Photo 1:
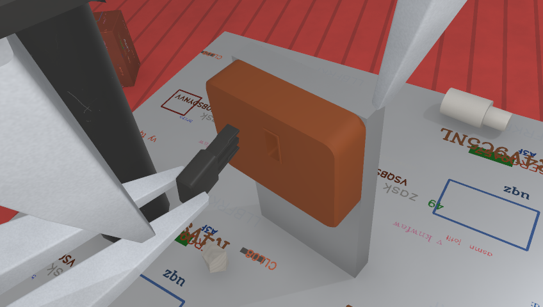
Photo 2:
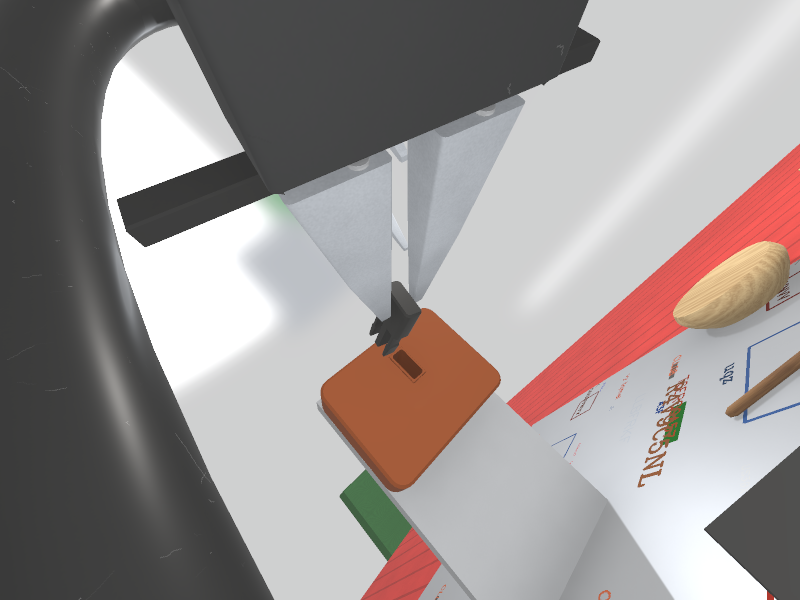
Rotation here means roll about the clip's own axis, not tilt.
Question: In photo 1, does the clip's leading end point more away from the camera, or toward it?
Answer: Away
